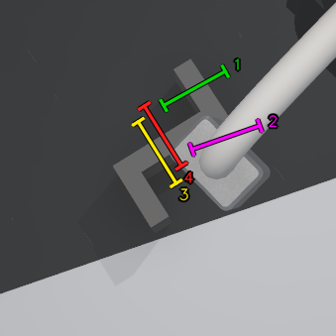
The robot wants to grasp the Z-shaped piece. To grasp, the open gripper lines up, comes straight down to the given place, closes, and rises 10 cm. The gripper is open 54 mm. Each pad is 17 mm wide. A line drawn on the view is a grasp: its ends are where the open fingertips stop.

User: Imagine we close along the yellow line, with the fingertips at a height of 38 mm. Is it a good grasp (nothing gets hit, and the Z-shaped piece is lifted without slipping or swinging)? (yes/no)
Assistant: no
